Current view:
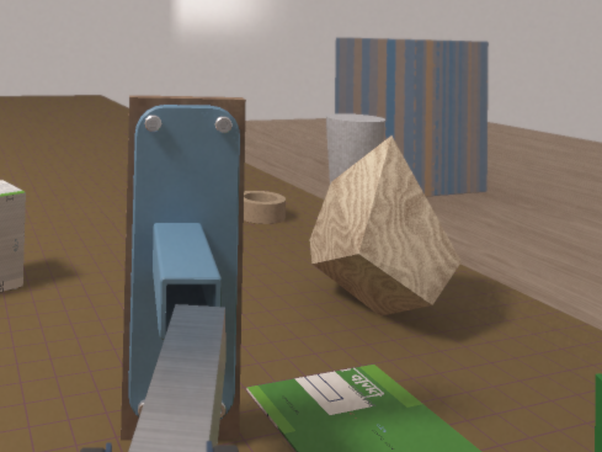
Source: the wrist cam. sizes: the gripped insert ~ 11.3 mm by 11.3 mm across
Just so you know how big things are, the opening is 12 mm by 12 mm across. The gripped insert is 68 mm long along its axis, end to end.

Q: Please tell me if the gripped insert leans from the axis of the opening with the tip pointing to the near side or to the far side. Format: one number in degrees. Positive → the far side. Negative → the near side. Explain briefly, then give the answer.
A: Tip at x=200, y=330
30 mm back along its center line: x=185, y=407
If it were straight, that would be at x=220, y=414
The difference has a component of 13.9 px to the near side
At about 5.65 px/mm, that's 13.9 / 5.65 = 2.5 mm
Its back end leans asin(2.5 / 30) = 5° that way, so its tip points to the far side
=> 5
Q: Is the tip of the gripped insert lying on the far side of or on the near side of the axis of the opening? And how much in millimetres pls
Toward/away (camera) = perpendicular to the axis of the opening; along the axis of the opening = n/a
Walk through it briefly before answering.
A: Tip at x=200, y=330, opening at x=190, y=309
Gap along the axis ≈ 7.4 mm
Pushed straight in, it lands at x=197, y=315
Its miss has a component of 7.9 px to the far side
Scale that way ≈ 4.2 px/mm
Offset = 7.9 / 4.2 = 1.9 mm
=> far side, 1.9 mm
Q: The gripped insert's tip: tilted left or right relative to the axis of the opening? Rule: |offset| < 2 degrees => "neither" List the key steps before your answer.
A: Tip at x=200, y=330
30 mm back along its center line: x=185, y=407
If it were straight, that would be at x=220, y=414
The difference has a component of 32.6 px left
At about 5.61 px/mm, that's 32.6 / 5.61 = 5.8 mm
Its back end leans asin(5.8 / 30) = 11° that way, so its tip points right
=> right
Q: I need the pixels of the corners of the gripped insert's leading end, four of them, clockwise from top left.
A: x=175, y=303, x=225, y=306, x=226, y=358, x=176, y=354
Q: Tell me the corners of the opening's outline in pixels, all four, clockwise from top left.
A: x=166, y=283, x=216, y=283, x=215, y=334, x=165, y=334
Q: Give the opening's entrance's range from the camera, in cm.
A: 16.2 cm
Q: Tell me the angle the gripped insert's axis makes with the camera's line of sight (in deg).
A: 25 degrees
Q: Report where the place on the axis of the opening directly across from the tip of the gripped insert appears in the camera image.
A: x=194, y=324
